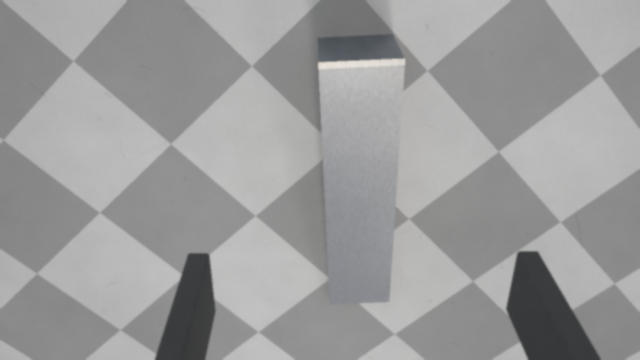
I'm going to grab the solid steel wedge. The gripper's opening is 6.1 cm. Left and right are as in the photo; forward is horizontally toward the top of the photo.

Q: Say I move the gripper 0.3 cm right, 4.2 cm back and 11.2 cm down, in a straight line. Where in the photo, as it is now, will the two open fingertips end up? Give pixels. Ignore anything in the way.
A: [269, 189] and [418, 188]

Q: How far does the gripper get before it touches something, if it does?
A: About 11.4 cm
